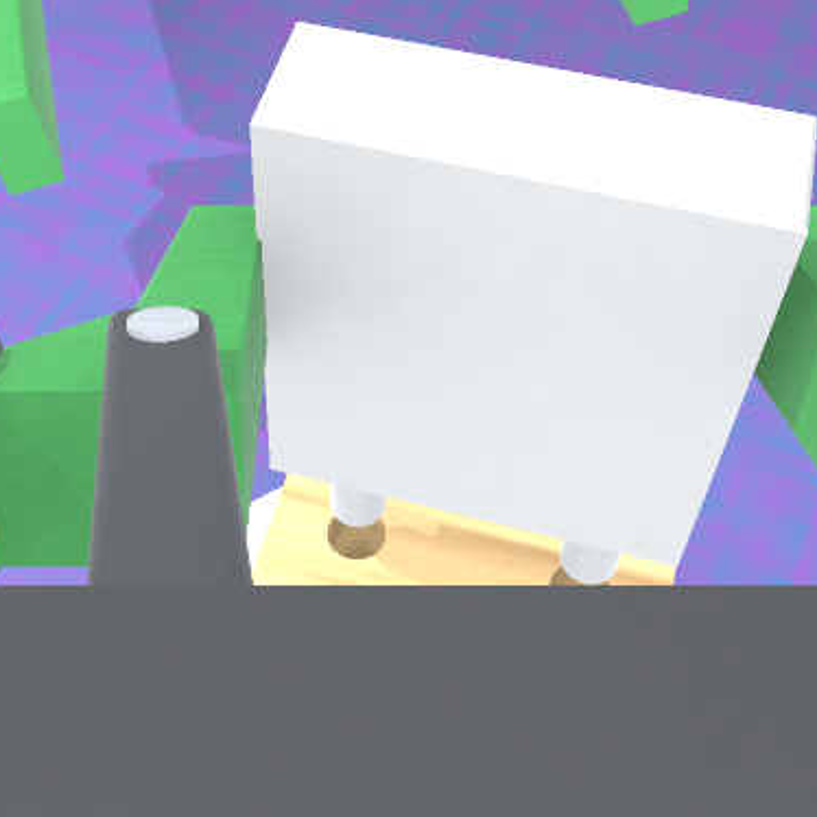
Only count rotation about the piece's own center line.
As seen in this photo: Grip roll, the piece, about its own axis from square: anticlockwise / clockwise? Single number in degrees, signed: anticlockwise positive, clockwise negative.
-16
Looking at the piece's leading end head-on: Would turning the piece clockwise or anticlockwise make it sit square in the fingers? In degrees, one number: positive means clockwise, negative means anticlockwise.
16
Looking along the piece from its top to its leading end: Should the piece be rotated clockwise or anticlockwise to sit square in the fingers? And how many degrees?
16° anticlockwise
